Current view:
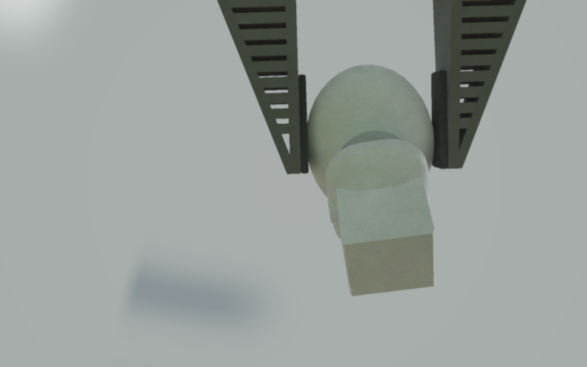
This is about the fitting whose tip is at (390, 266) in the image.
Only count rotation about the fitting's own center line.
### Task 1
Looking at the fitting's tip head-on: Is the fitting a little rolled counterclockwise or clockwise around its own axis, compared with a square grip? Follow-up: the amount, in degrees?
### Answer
8 deg counterclockwise
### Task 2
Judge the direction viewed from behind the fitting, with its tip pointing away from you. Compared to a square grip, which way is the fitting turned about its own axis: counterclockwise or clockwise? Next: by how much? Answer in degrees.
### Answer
8 deg clockwise
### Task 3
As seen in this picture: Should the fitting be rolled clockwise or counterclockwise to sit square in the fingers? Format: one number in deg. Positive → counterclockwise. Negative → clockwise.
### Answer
-8
